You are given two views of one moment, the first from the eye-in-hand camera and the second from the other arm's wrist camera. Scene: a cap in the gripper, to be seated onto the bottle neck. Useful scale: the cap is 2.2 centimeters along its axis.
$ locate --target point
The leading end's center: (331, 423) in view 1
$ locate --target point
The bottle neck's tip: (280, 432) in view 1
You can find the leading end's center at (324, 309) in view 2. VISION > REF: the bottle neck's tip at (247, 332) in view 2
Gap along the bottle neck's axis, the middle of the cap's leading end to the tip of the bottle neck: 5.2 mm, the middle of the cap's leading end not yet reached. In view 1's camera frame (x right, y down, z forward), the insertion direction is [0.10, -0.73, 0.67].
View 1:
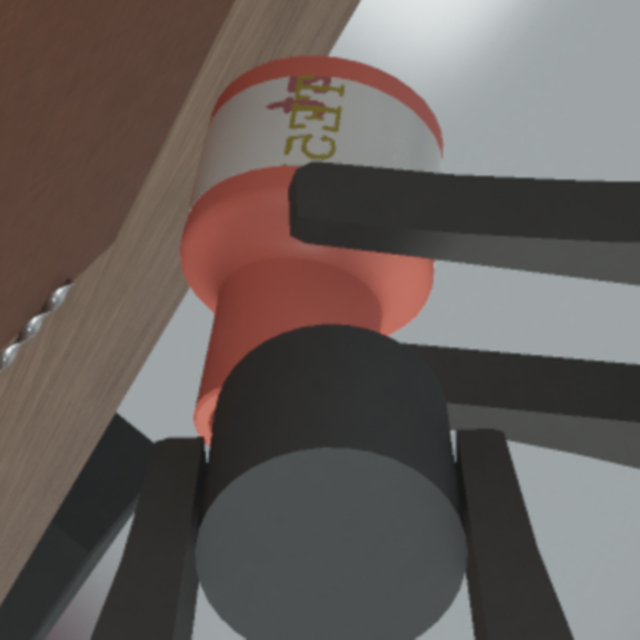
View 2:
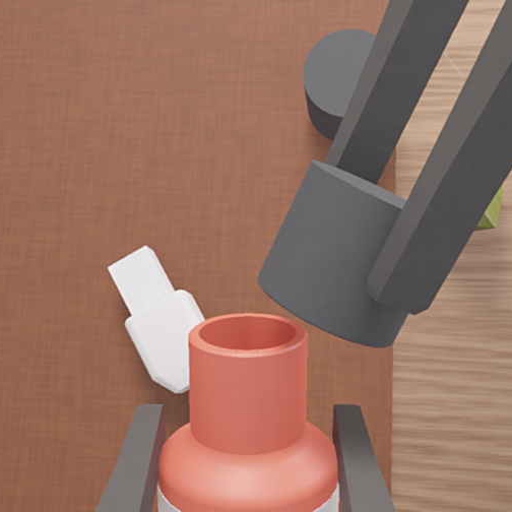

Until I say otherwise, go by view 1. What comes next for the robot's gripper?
Tilt the cap's tail end 3.8° to the left and 24.1° further from the camera, pivoting on its leading end. Shift the cap 5.4 mm to the left and 12.2 mm further from the camera. Then slide it straight on.
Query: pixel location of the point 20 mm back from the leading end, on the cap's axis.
(331, 548)
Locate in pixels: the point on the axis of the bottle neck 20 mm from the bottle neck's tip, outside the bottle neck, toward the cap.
(255, 595)
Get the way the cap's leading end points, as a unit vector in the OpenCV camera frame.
[-0.01, -0.41, 0.91]
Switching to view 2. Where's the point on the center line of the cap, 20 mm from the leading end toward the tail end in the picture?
(377, 202)
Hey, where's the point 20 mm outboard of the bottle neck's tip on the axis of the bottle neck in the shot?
(247, 219)
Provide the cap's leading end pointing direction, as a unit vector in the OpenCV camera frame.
[-0.41, 0.89, 0.22]
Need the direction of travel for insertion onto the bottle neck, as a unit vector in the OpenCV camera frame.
[0.00, 0.97, 0.25]
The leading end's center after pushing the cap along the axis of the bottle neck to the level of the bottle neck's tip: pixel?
(323, 338)
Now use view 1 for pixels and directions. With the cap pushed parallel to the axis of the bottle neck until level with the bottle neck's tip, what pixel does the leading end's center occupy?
(336, 382)
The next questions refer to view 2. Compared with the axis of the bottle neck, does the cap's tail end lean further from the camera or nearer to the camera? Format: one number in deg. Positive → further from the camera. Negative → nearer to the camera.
1.4
